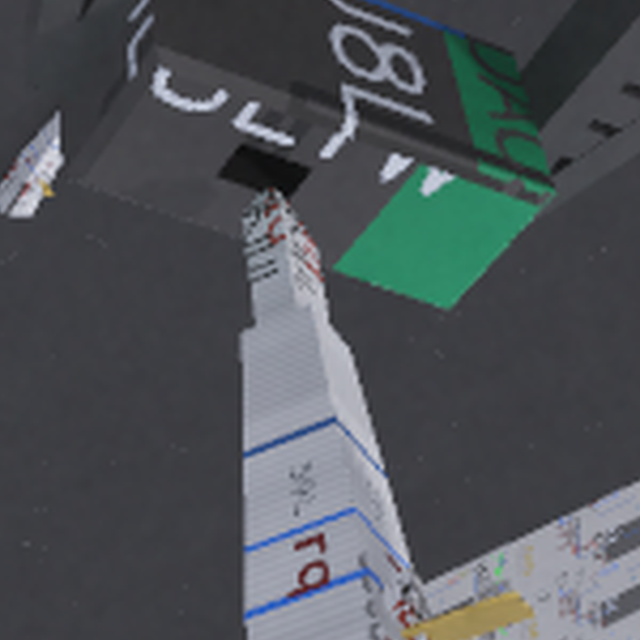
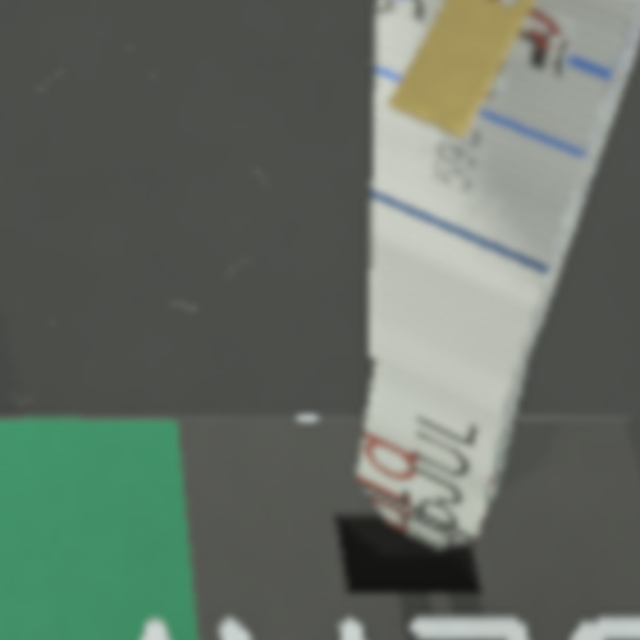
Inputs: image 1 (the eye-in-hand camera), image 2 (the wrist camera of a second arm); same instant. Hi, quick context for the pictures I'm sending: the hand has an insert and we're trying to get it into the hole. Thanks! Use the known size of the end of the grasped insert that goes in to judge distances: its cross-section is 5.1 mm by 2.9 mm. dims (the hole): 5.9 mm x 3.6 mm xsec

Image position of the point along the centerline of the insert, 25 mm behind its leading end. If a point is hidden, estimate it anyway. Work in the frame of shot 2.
(498, 114)

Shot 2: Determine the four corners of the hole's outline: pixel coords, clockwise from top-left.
(333, 514), (466, 514), (483, 593), (346, 593)

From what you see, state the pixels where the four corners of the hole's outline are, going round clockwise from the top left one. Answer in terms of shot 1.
(241, 142), (313, 168), (287, 201), (215, 176)

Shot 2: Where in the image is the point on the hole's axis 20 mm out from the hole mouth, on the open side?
(464, 250)

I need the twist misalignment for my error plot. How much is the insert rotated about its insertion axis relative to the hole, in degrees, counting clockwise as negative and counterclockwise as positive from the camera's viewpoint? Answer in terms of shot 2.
-30.9°

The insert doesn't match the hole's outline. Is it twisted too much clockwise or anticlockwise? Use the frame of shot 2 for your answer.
clockwise

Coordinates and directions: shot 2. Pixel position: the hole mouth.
(407, 553)

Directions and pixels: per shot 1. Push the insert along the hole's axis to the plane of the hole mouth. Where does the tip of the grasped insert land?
(268, 165)

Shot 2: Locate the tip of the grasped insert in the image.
(420, 522)

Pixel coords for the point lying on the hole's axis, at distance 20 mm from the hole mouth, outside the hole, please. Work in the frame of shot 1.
(299, 402)

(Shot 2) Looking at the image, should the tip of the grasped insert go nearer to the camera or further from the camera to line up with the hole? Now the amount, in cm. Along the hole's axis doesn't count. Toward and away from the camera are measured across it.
Further, 0.07 cm

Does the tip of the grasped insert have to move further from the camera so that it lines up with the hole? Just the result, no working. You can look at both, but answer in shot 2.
Yes

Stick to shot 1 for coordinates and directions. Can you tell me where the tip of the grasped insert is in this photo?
(274, 201)

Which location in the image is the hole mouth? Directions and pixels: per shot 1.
(264, 172)

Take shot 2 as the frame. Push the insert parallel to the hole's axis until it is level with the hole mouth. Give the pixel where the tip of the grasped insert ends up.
(411, 568)

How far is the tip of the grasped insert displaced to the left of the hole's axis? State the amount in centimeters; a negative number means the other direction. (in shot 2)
-0.03

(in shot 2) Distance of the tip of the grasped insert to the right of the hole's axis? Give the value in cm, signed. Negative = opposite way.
0.03
